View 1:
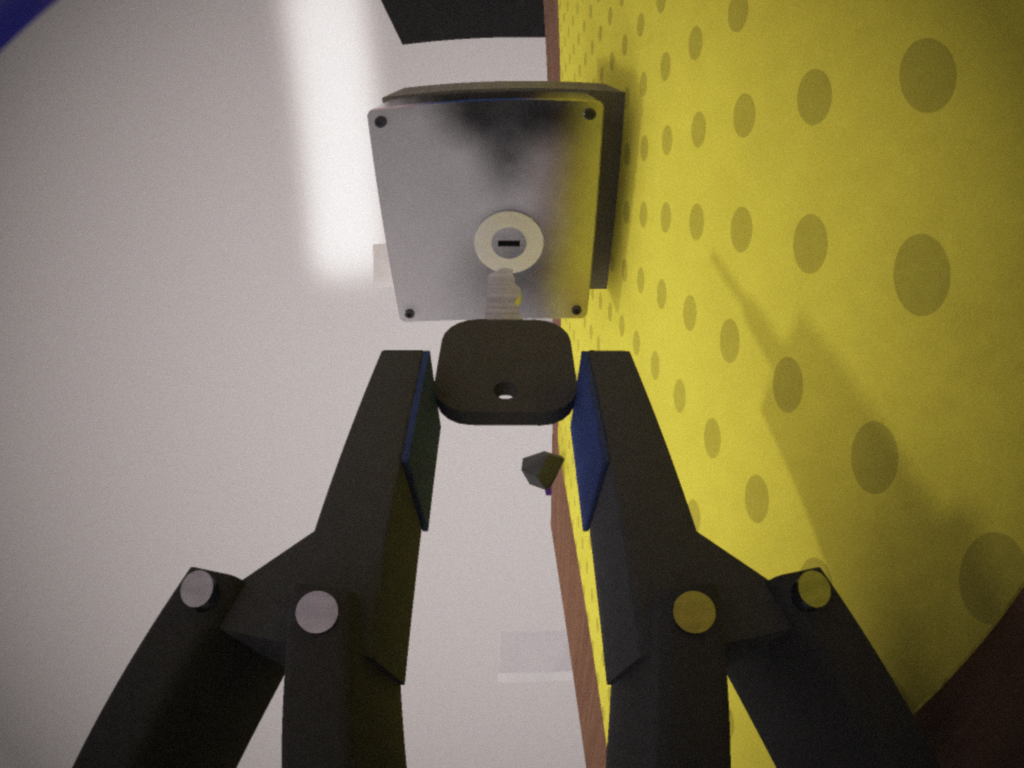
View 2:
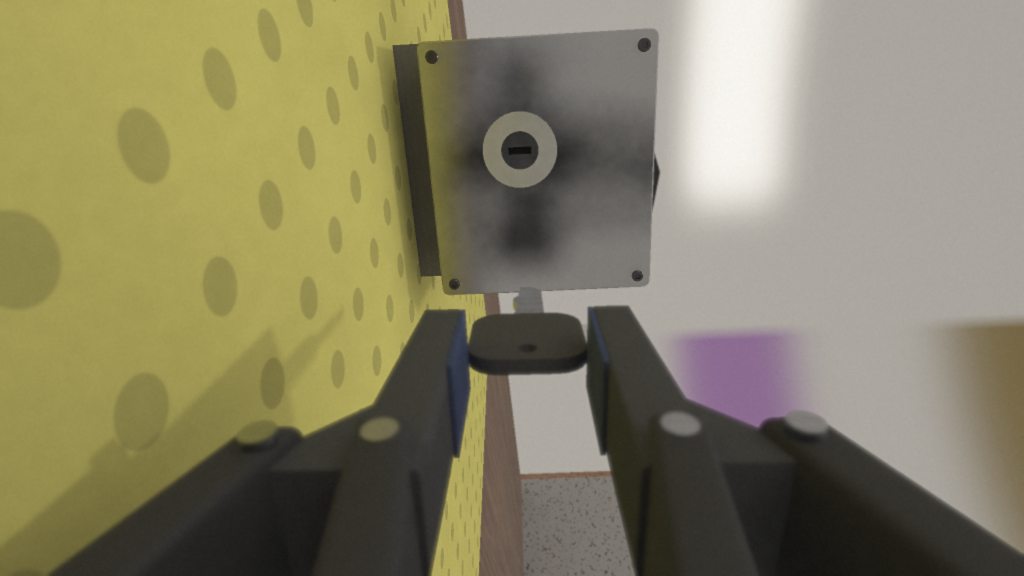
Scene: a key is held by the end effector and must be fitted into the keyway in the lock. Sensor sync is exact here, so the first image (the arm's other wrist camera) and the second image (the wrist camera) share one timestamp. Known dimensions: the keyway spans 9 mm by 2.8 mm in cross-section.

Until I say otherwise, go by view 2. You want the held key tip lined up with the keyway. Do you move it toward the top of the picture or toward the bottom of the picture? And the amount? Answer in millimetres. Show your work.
Leading end at [524, 291], keyway at [519, 150]
Gap along the axis ≈ 77.7 mm
Pushed straight in, it lands at [523, 221]
Its miss has a component of 70.8 px toward the bottom of the picture
Scale that way ≈ 2.51 px/mm
Offset = 70.8 / 2.51 = 28.2 mm
Final answer: 28.2 mm up
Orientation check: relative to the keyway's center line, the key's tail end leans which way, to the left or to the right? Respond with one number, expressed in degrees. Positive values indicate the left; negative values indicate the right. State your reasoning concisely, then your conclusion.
Leading end at [524, 291]
30 mm back along its center line: [526, 335]
If it were straight, that would be at [525, 340]
The difference has a component of 0.9 px to the right
At about 4.53 px/mm, that's 0.9 / 4.53 = 0.2 mm
Its tail end leans asin(0.2 / 30) = 0° that way
Final answer: 0
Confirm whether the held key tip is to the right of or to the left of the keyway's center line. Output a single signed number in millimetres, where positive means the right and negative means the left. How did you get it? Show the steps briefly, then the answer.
Leading end at [524, 291], keyway at [519, 150]
Gap along the axis ≈ 77.7 mm
Pushed straight in, it lands at [523, 221]
Its miss has a component of 4.1 px to the right
Scale that way ≈ 2.51 px/mm
Offset = 4.1 / 2.51 = 1.6 mm
Final answer: +1.6
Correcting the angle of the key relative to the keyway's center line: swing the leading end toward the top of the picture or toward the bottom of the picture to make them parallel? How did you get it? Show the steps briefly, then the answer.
Leading end at [524, 291]
30 mm back along its center line: [526, 335]
If it were straight, that would be at [525, 340]
The difference has a component of 5.2 px toward the top of the picture
At about 4.07 px/mm, that's 5.2 / 4.07 = 1.3 mm
Its tail end leans asin(1.3 / 30) = 2° that way, so its leading end points toward the bottom of the picture
Final answer: up
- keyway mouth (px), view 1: [508, 243]
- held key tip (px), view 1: [507, 272]
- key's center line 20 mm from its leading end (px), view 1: [506, 323]
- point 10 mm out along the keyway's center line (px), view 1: [508, 253]
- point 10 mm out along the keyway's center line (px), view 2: [519, 153]
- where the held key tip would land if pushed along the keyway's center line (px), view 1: [507, 179]
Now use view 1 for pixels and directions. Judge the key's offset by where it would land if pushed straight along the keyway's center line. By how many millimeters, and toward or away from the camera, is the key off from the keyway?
28.2 mm toward the camera.
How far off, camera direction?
28.2 mm too close to the camera.
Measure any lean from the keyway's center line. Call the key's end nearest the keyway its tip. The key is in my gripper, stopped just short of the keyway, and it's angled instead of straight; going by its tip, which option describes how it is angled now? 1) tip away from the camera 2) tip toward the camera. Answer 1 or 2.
2
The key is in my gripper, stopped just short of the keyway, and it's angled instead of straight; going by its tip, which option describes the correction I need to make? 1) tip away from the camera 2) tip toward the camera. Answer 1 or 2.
1
